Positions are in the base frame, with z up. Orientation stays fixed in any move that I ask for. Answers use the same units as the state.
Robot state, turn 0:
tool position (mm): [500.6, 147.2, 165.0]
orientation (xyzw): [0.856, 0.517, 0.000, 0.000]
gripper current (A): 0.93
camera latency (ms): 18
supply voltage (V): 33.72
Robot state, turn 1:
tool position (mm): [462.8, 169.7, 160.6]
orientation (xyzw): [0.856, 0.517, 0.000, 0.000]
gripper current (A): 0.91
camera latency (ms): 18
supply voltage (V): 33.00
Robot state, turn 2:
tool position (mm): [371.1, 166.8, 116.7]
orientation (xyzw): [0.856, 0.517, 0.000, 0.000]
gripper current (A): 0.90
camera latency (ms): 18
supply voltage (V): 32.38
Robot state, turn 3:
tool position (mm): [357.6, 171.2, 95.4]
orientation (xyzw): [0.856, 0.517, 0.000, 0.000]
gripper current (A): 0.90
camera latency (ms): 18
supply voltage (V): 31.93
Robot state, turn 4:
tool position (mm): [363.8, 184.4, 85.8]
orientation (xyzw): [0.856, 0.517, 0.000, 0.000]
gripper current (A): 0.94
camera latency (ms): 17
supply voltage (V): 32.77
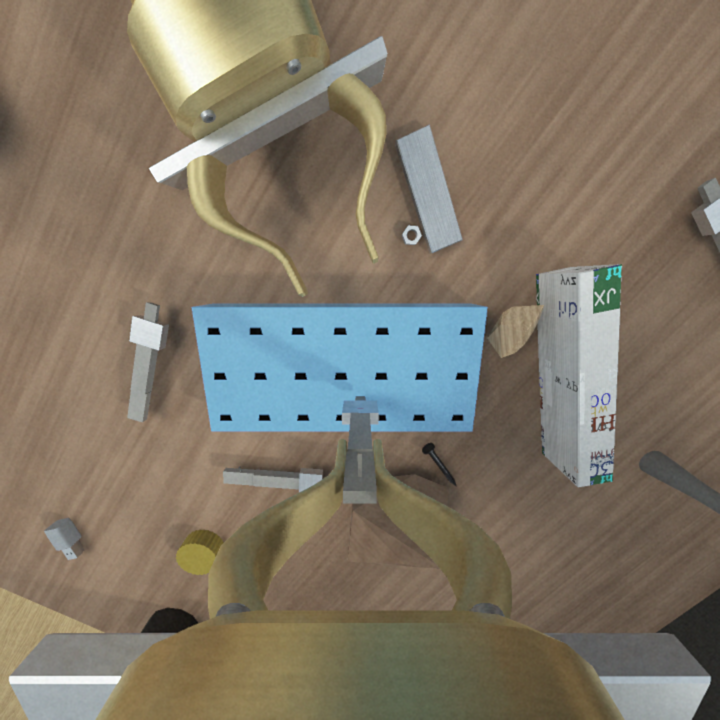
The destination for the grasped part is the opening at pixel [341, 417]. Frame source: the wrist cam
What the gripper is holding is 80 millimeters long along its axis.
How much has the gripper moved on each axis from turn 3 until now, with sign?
[6.2, 13.2, -9.6]

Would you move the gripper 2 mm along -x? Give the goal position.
[361.8, 184.4, 85.8]

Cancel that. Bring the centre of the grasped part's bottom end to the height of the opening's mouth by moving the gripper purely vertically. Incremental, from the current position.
[0.0, 0.0, -6.5]
